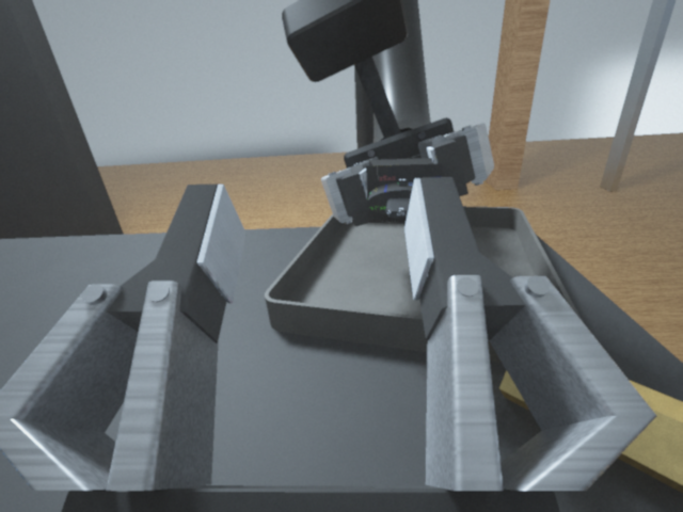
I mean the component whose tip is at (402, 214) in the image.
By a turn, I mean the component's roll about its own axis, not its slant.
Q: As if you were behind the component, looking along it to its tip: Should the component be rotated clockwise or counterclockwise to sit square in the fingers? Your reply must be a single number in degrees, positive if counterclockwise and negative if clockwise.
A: -16.4
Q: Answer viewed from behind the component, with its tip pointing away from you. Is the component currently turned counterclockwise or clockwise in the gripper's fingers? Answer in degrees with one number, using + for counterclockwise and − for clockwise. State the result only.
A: 16.4
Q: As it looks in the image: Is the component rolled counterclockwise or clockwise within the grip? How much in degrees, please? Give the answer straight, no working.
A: 16.4° clockwise
